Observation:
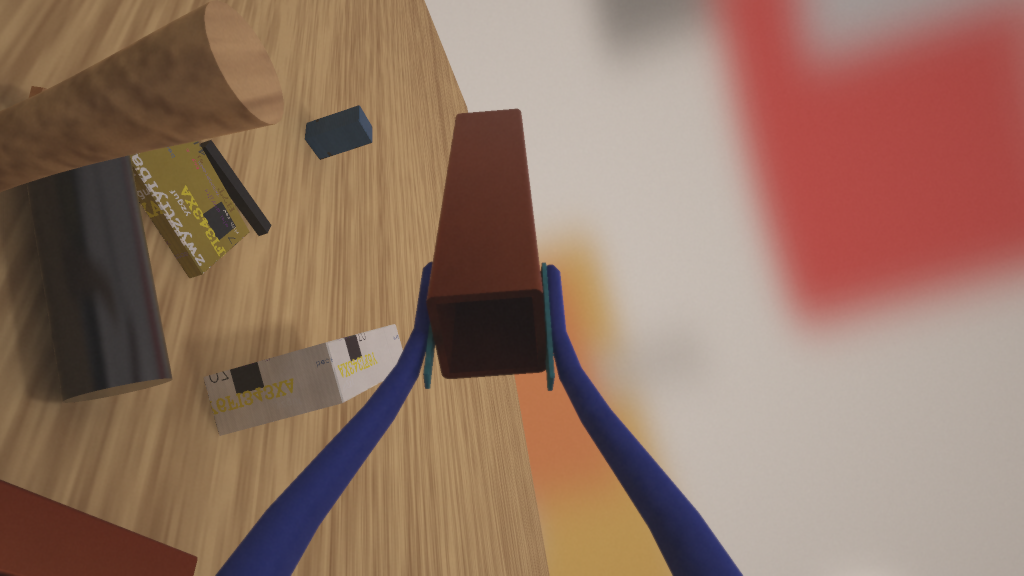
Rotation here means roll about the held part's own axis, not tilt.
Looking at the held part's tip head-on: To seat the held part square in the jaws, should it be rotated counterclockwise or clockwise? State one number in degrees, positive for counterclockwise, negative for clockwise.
+7
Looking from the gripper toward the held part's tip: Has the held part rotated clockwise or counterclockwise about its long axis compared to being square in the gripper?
Counterclockwise
